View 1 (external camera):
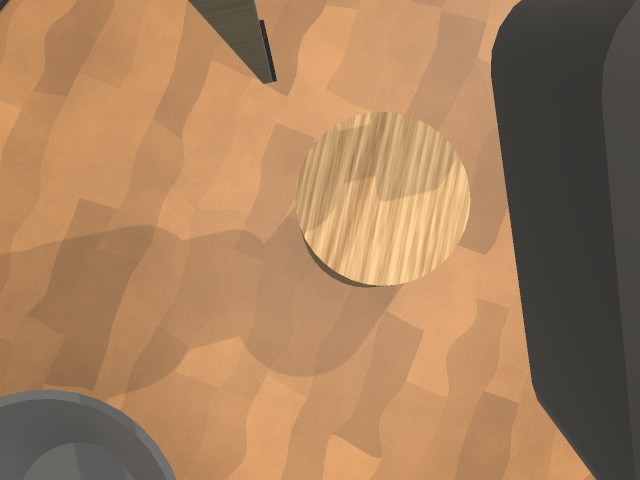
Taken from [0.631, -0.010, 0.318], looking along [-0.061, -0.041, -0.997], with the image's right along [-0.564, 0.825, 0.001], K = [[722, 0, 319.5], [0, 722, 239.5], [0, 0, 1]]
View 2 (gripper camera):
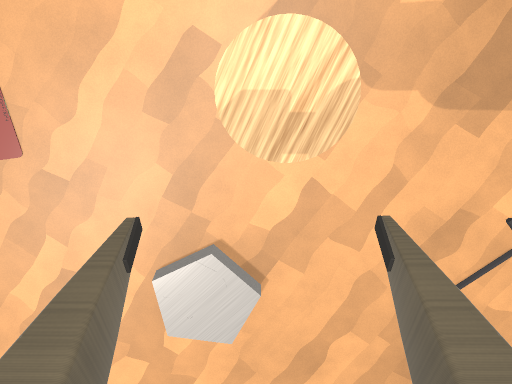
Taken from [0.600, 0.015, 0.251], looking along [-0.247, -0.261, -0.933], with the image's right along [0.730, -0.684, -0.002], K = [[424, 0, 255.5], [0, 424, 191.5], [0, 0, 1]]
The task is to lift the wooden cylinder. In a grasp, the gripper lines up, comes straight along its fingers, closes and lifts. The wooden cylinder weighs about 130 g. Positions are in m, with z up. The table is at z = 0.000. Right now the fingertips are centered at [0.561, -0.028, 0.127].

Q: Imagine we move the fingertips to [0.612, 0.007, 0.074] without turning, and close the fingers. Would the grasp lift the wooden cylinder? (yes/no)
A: no

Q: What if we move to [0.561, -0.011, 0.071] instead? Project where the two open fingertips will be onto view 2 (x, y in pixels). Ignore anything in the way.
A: [145, 144] and [319, 142]

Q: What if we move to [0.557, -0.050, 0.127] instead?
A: [185, 273] and [409, 271]

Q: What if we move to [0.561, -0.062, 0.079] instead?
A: [226, 228] and [394, 227]
